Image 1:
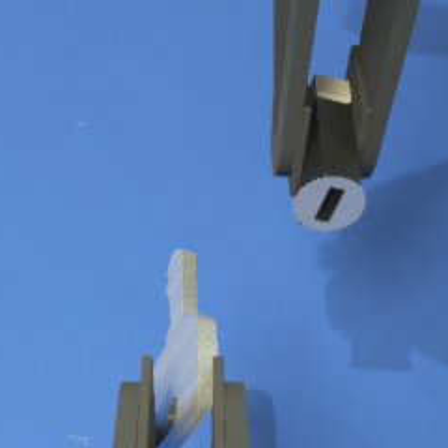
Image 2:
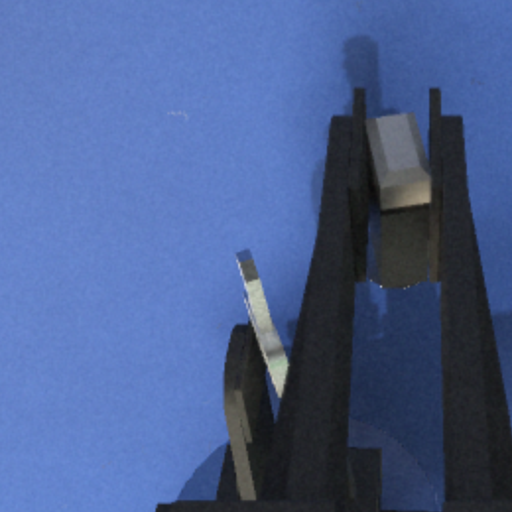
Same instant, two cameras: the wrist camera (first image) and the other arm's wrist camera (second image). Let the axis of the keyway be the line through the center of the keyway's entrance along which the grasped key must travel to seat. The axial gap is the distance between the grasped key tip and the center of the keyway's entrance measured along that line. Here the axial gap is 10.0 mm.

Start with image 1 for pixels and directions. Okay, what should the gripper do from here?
Tilt the grasped key's tail end 3° left and 4° away from the camera, pivoting on its tip. Roll it 12° counterclockwise, as seen from its tail end. Shift the grasped key 30.1 mm right and 2.3 mm toward the camera. Then push it straight in.
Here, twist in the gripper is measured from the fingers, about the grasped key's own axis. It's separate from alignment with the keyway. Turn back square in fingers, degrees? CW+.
-25°
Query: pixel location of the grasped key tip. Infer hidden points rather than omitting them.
(179, 255)
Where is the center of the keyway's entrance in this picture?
(329, 204)
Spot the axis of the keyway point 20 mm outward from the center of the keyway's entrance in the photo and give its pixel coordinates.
(335, 281)
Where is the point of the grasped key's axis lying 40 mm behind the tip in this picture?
(182, 416)
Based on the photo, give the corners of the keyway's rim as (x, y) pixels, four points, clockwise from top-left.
(329, 186), (345, 189), (328, 222), (313, 219)
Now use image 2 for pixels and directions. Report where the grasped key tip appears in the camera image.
(244, 255)
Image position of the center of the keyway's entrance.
(396, 253)
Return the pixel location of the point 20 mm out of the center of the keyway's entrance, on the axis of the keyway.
(396, 306)
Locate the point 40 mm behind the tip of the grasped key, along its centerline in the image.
(273, 358)
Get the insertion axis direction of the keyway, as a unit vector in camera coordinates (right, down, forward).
[0.02, -0.60, -0.80]
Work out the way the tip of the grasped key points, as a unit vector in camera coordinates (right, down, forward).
[-0.02, -0.65, -0.76]
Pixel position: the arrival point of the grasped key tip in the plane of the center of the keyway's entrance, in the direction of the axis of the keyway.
(236, 227)
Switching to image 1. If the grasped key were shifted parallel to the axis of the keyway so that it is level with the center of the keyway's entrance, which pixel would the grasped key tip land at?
(181, 219)
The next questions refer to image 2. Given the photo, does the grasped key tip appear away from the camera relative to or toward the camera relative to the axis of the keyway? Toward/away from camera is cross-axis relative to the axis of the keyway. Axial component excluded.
away
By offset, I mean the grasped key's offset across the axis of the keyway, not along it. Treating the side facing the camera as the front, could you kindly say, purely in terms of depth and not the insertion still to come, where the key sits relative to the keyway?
Behind it
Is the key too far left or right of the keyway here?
left
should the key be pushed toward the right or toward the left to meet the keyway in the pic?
toward the right
